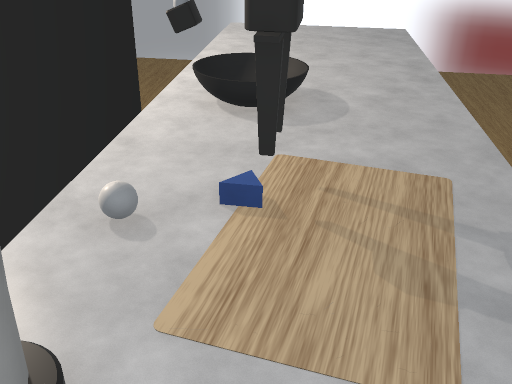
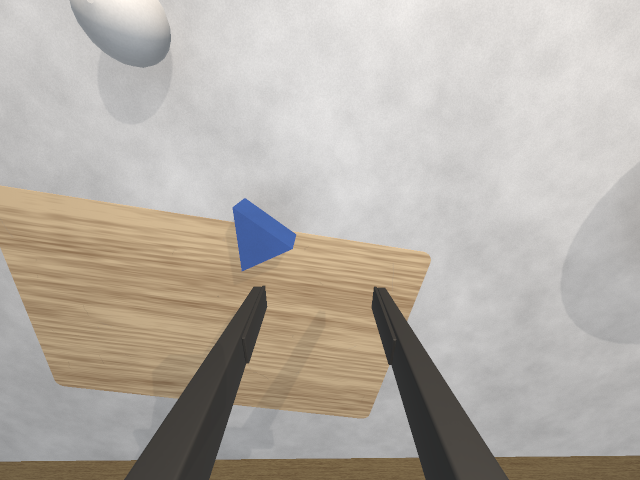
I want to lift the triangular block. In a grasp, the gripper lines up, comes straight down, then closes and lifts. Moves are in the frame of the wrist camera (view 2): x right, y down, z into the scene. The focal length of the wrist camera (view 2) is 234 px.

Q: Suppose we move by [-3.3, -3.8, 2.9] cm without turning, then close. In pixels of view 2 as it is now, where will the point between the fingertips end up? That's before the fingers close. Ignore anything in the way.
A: [274, 233]

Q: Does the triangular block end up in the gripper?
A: Yes

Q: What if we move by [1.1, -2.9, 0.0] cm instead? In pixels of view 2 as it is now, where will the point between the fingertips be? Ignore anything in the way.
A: [338, 247]

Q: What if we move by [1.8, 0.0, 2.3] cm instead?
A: [346, 288]

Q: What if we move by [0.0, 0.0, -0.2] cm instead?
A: [319, 297]

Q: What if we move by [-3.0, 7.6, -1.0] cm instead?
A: [264, 439]
